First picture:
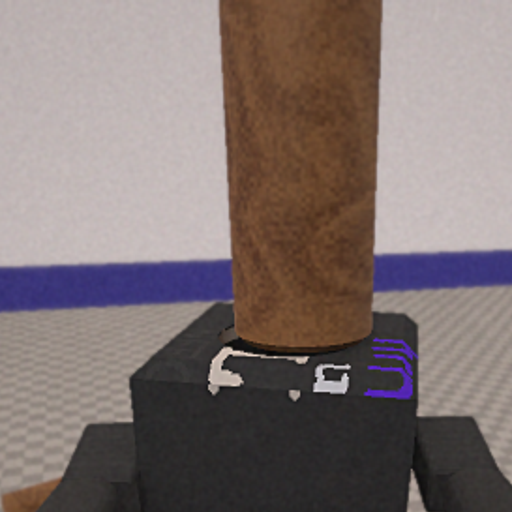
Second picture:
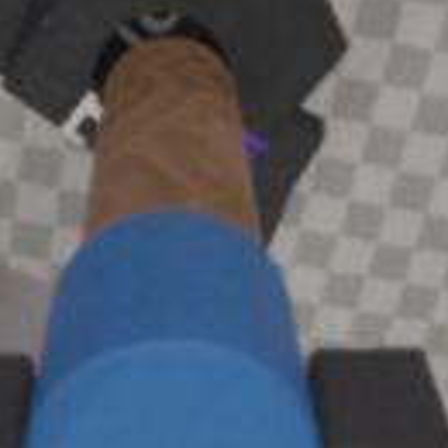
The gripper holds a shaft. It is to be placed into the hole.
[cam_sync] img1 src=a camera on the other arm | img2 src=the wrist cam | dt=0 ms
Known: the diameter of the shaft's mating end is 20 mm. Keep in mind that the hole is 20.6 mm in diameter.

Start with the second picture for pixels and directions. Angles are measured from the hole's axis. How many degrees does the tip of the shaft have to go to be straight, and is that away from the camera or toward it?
3°, toward the camera
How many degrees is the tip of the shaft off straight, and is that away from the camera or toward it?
3°, away from the camera
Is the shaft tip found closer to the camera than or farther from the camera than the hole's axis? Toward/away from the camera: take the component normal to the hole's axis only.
farther
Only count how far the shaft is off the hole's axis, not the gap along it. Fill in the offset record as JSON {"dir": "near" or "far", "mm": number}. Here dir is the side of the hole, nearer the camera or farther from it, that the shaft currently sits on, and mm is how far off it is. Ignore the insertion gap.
{"dir": "far", "mm": 3.0}
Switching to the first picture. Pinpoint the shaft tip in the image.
(303, 336)
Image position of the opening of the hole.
(287, 335)
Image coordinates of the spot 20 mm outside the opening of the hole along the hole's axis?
(288, 193)
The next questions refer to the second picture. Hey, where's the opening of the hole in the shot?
(162, 81)
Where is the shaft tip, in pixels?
(170, 102)
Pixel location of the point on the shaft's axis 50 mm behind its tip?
(171, 229)
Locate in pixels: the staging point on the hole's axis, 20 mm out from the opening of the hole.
(163, 129)
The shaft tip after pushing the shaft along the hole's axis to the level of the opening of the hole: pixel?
(170, 101)
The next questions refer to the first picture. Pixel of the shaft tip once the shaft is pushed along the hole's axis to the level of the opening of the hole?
(303, 340)
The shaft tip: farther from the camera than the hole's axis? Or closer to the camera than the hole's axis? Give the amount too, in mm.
closer, 2.1 mm
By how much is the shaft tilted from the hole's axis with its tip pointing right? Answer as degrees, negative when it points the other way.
2
